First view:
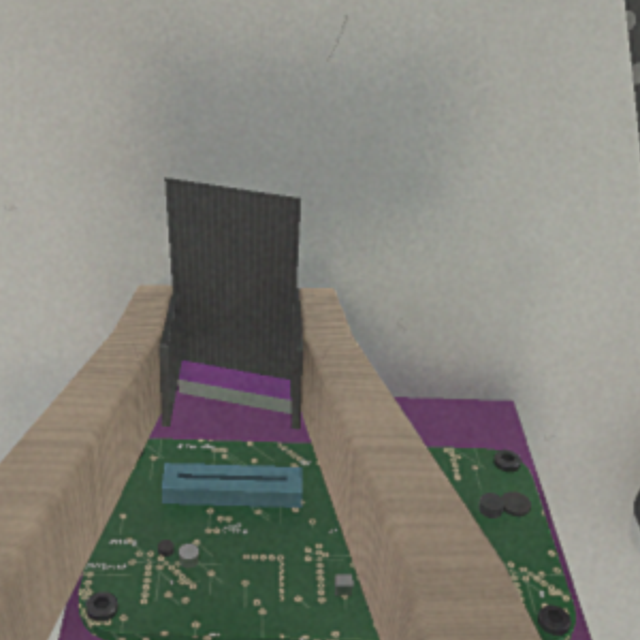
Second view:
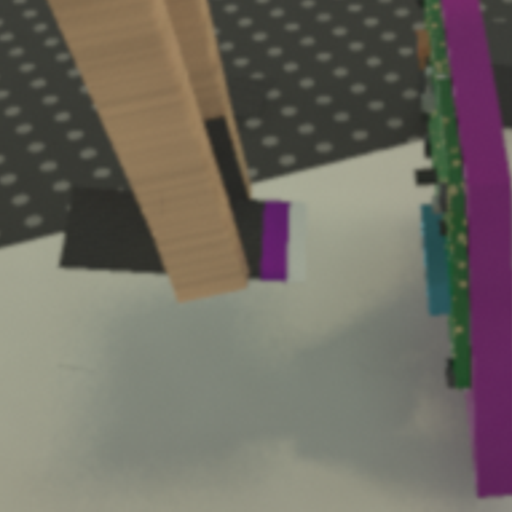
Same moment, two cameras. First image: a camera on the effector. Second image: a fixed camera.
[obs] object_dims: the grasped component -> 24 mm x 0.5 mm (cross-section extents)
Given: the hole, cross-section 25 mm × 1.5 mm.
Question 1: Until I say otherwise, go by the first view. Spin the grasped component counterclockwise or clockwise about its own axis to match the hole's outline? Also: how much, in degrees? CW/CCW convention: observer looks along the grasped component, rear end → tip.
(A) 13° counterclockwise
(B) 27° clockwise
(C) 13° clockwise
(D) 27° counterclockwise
A

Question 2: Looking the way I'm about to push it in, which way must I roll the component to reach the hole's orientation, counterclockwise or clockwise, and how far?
Counterclockwise, 13°.

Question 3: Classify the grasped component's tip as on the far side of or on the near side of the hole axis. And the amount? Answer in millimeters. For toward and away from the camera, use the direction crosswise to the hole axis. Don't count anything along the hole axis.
6.8 mm to the near side

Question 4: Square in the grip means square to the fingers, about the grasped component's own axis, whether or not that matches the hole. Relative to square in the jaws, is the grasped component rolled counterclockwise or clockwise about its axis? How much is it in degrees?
13° clockwise

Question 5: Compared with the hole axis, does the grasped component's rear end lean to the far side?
No
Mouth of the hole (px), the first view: (232, 476)
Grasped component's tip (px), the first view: (234, 402)
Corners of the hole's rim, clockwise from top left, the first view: (178, 472), (287, 476), (287, 480), (178, 477)
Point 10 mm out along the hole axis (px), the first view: (233, 443)
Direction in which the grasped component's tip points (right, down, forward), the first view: [-0.01, 0.74, 0.68]
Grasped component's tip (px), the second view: (305, 241)
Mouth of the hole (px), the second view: (424, 258)
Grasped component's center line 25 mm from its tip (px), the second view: (197, 234)
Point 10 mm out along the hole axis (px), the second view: (381, 261)
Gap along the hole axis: 27.4 mm
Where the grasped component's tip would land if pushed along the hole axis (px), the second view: (422, 233)
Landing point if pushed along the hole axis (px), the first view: (232, 497)
